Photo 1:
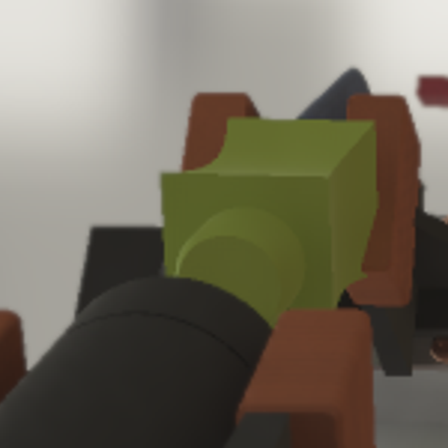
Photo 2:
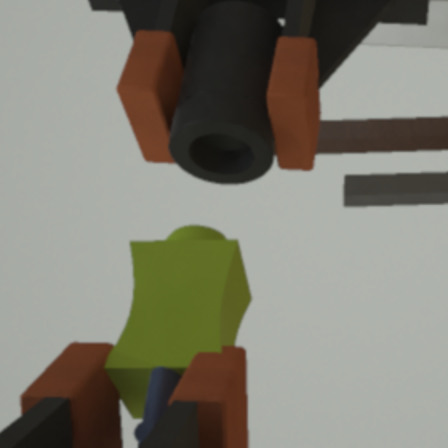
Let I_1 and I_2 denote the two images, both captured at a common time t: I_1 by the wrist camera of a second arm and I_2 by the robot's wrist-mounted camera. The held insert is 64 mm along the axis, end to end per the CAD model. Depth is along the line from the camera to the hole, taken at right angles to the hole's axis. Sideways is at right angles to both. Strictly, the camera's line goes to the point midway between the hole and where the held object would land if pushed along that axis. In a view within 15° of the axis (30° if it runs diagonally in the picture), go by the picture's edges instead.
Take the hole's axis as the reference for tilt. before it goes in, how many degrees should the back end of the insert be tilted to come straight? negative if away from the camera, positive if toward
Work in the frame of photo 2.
-3°
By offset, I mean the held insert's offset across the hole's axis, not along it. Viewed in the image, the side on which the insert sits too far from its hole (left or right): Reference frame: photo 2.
Left
